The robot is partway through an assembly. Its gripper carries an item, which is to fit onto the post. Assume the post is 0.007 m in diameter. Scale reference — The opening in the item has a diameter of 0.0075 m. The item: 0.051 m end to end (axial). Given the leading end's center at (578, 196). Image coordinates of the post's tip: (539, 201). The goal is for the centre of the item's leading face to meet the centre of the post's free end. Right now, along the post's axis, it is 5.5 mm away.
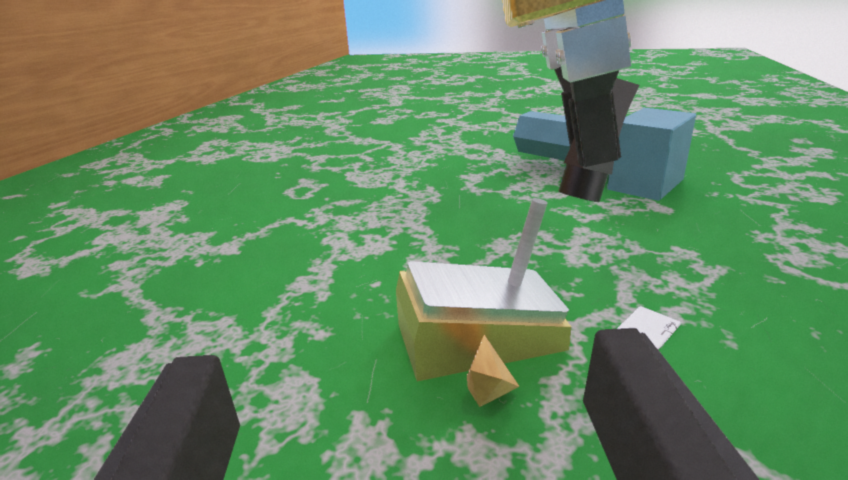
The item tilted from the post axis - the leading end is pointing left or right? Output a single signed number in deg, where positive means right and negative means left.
2

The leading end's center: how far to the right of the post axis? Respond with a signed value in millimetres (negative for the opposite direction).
16

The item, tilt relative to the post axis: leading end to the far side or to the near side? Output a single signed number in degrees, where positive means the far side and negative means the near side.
-11
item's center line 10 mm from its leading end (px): (585, 174)
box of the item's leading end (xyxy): [558, 191, 599, 202]
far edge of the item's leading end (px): (578, 195)
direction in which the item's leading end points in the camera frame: [-0.22, 0.95, 0.22]
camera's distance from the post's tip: 23.2 cm
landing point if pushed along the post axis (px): (574, 208)
